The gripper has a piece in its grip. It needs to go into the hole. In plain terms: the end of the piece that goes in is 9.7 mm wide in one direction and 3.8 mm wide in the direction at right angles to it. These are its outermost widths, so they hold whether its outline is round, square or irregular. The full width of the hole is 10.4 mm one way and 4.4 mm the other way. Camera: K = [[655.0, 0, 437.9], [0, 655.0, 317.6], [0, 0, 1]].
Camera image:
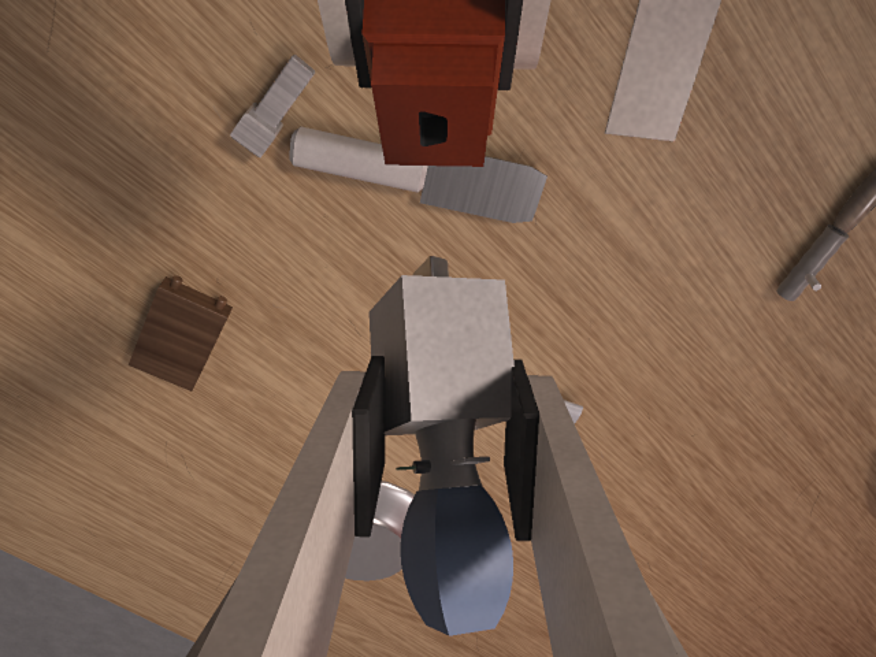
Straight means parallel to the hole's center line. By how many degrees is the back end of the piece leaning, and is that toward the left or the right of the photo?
6°, toward the right.

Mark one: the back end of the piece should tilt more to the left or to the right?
left

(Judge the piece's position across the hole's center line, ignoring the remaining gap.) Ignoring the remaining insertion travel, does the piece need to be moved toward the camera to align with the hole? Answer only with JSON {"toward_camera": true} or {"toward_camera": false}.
{"toward_camera": true}

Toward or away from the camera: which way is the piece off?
Away from the camera

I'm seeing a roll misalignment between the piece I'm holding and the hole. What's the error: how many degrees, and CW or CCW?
21° CW

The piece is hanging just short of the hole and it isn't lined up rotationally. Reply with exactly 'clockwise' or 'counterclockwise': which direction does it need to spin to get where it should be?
counterclockwise
